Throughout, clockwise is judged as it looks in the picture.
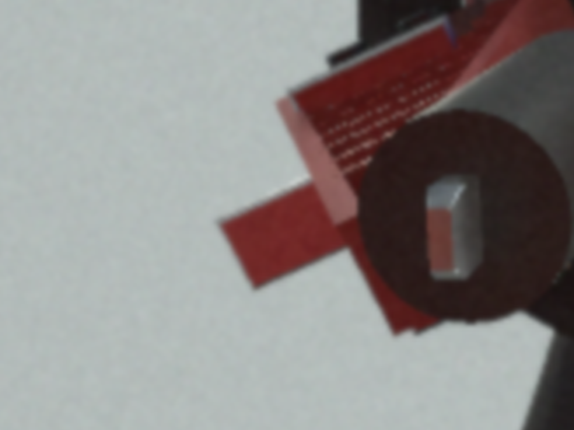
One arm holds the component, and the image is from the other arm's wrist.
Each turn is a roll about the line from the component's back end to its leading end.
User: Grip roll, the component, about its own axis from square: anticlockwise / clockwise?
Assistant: clockwise

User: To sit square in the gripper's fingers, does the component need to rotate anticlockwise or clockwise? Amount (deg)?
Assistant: anticlockwise, 23.9°
